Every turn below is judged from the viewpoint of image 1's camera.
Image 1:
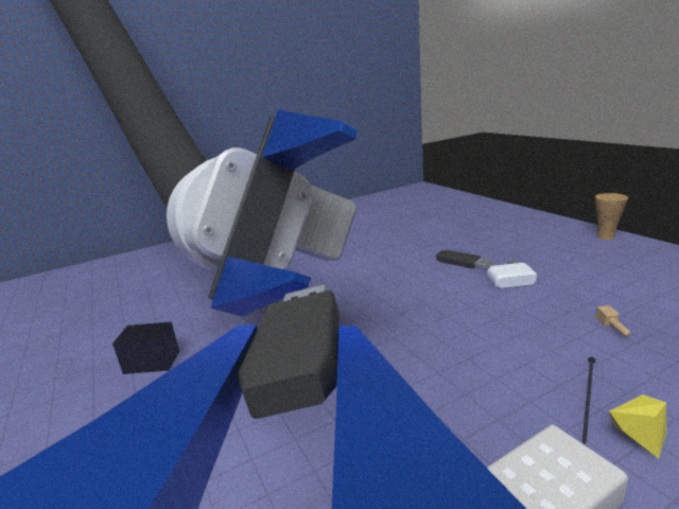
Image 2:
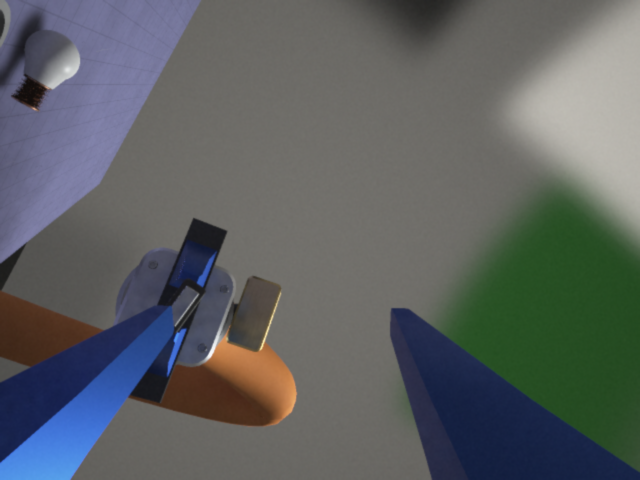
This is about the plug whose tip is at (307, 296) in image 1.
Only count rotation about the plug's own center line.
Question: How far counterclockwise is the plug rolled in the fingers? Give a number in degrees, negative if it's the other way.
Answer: +15

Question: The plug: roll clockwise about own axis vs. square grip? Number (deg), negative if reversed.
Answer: -15
